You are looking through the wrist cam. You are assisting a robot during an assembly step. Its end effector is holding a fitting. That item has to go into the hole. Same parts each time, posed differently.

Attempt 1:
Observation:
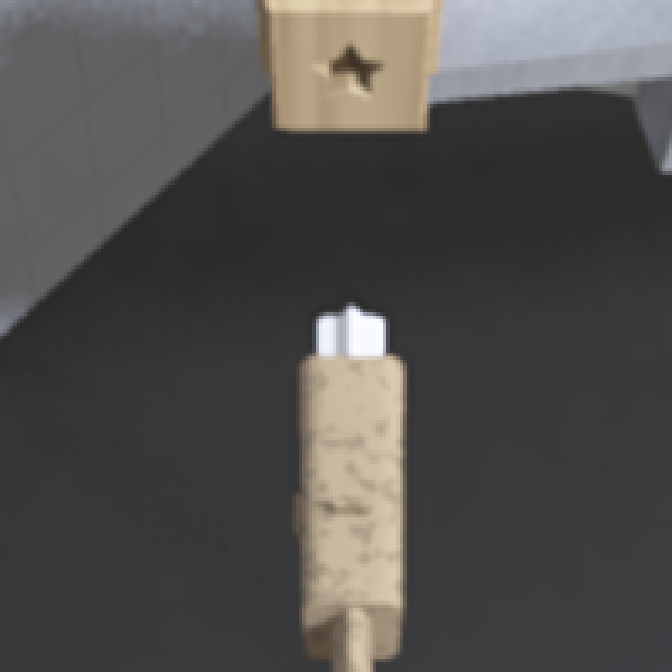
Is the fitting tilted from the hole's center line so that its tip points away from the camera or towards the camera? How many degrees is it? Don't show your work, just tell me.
0°

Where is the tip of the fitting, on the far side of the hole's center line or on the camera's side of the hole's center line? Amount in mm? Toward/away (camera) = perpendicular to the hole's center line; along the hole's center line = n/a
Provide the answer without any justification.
0 mm
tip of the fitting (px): (350, 324)
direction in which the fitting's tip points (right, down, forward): [-0.01, -0.94, 0.34]

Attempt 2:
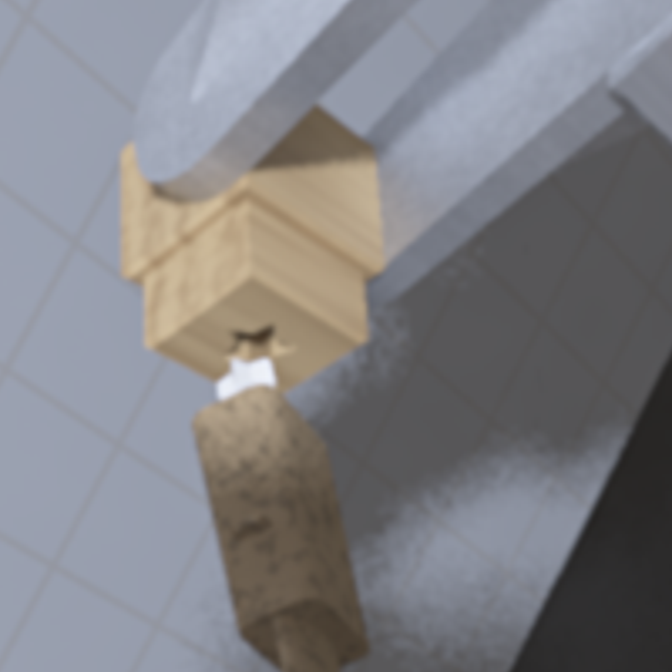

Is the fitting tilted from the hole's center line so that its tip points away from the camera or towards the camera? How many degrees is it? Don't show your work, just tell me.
7° away

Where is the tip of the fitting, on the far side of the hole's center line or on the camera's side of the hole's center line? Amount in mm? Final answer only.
4 mm to the camera's side
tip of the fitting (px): (247, 376)
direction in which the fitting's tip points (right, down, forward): [-0.21, -0.85, 0.48]

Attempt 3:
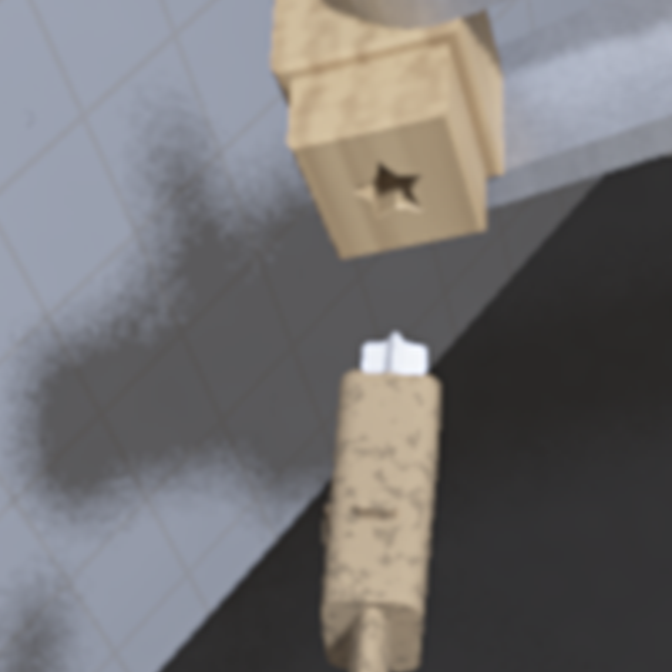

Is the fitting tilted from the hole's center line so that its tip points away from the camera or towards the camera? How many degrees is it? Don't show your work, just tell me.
0°

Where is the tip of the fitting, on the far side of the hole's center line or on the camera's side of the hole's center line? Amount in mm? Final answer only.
2 mm to the far side
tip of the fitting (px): (395, 352)
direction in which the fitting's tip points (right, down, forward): [0.07, -0.90, 0.44]

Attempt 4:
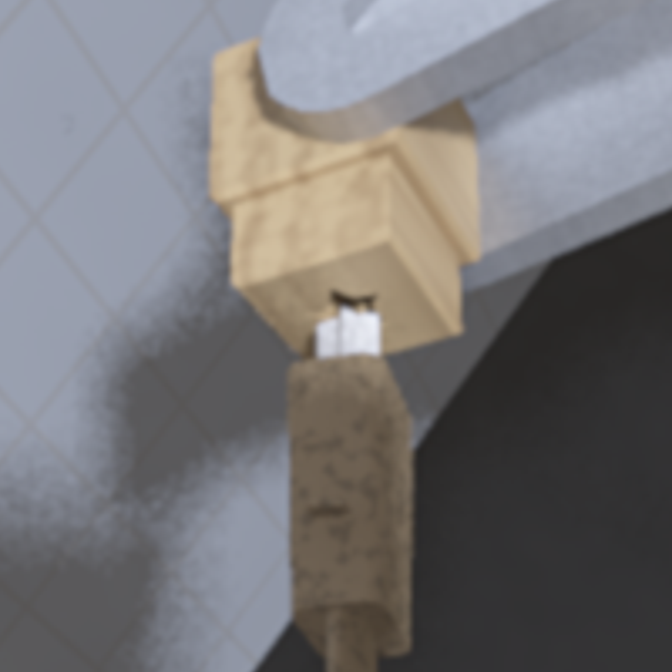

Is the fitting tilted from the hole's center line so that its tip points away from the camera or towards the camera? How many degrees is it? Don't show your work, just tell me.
0°

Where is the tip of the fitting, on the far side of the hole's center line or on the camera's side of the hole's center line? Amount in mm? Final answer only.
0 mm
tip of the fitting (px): (350, 324)
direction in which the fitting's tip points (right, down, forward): [-0.01, -0.94, 0.34]

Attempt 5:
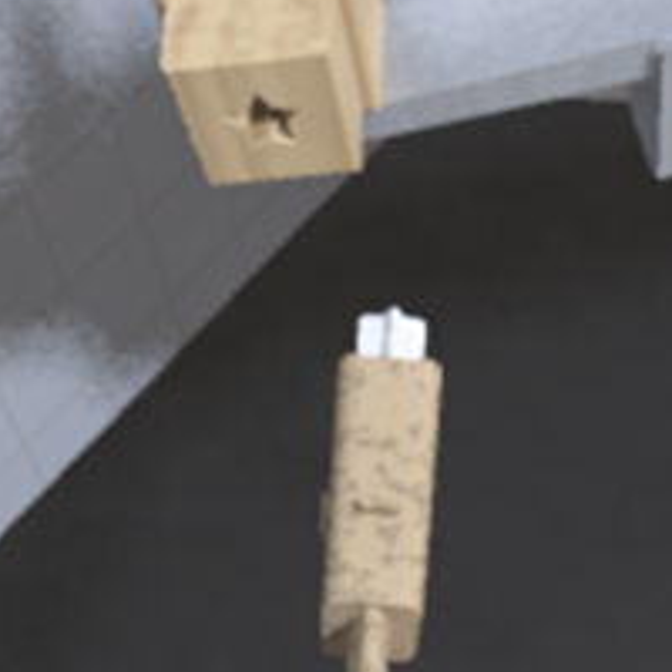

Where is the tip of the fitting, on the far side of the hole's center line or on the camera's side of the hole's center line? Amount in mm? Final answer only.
1 mm to the far side
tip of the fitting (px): (392, 325)
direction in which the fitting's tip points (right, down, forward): [0.07, -0.94, 0.34]

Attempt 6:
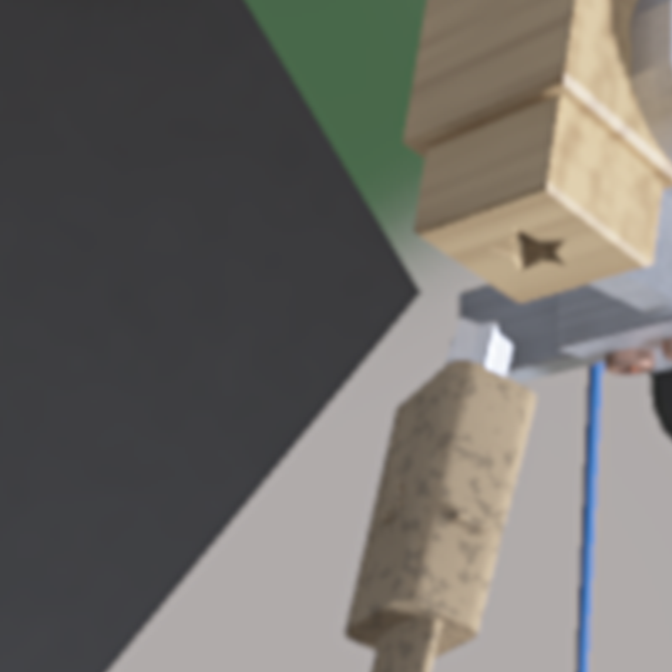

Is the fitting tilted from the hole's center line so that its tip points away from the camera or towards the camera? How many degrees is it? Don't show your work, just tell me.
10° away

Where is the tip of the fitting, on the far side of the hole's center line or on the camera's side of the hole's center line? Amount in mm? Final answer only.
1 mm to the camera's side
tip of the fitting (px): (481, 335)
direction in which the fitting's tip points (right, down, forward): [0.23, -0.91, 0.34]

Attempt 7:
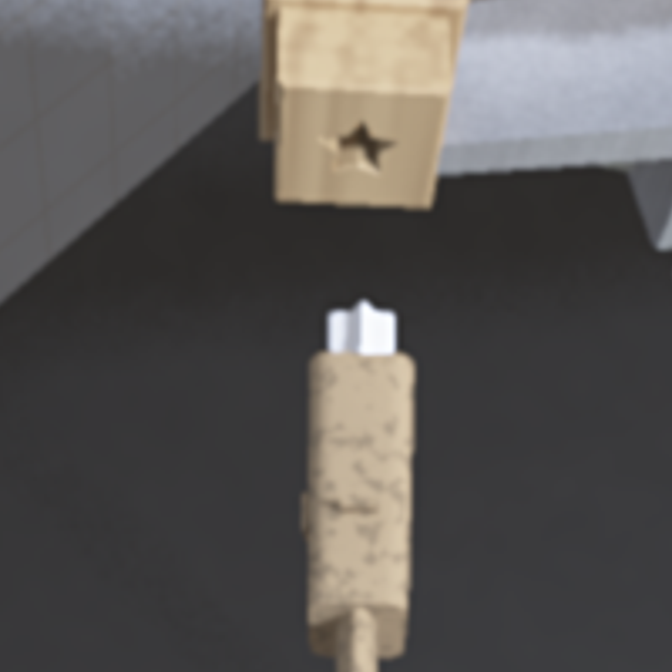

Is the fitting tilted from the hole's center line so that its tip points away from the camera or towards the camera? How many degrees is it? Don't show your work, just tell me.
1° towards

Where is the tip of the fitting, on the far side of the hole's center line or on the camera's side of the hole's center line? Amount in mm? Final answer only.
0 mm
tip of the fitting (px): (362, 320)
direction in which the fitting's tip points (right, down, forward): [0.01, -0.95, 0.33]

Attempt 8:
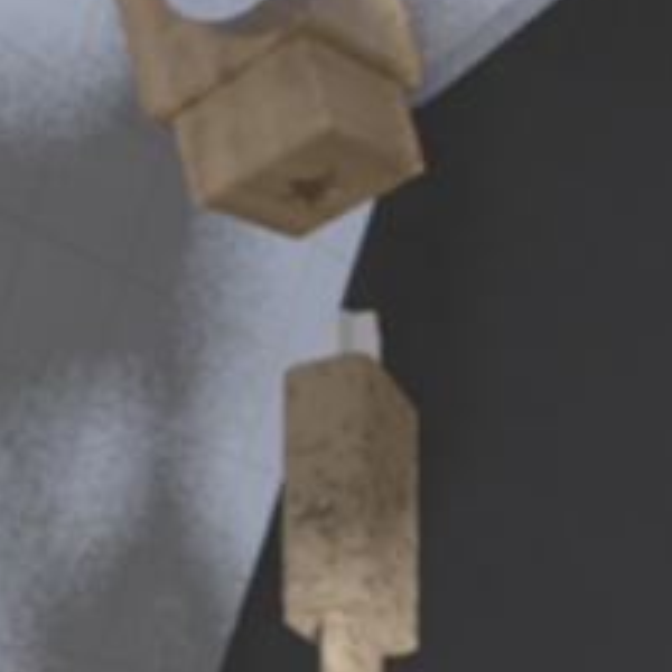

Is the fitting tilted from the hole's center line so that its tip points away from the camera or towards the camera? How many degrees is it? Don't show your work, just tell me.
16° away

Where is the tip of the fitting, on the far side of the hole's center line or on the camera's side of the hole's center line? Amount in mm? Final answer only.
1 mm to the camera's side
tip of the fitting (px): (350, 324)
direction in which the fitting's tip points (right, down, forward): [-0.01, -0.94, 0.34]
